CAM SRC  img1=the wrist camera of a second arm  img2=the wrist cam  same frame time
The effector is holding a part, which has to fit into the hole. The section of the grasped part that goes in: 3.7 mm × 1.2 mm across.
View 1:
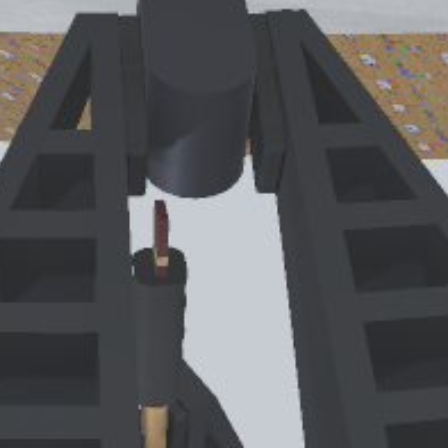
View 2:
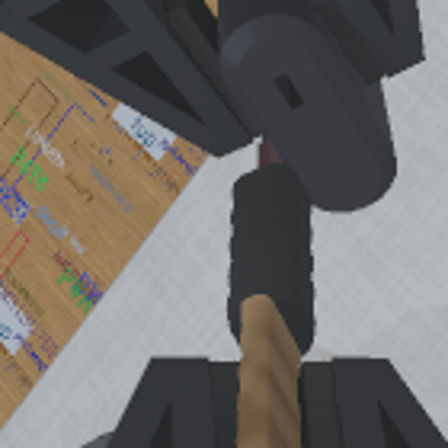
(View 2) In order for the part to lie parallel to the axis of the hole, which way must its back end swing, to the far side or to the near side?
far side
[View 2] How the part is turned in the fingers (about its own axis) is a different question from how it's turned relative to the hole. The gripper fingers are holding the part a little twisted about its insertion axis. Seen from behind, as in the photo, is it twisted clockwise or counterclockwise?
Counterclockwise
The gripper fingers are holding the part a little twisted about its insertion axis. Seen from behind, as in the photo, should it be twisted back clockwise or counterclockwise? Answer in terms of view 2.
Clockwise
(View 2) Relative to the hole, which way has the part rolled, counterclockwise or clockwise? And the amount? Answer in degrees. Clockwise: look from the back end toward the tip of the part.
clockwise, 4°
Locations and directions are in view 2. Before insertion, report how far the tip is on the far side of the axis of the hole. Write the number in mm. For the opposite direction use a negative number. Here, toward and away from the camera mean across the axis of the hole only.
1.2
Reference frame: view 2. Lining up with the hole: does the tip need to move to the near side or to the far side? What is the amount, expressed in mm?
near side, 1.2 mm
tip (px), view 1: (161, 210)
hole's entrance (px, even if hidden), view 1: (189, 155)
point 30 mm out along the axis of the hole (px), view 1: (172, 326)
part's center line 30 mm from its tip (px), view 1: (155, 390)
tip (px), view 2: (272, 156)
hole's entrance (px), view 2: (288, 91)
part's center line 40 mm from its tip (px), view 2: (270, 409)
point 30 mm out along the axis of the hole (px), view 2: (309, 288)
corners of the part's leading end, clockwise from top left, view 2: (257, 142), (269, 137), (286, 170), (274, 174)
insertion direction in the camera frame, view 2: [0.04, -0.51, 0.86]
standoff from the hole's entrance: 8.8 mm
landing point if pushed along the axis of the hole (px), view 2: (267, 104)
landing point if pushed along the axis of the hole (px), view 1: (165, 154)
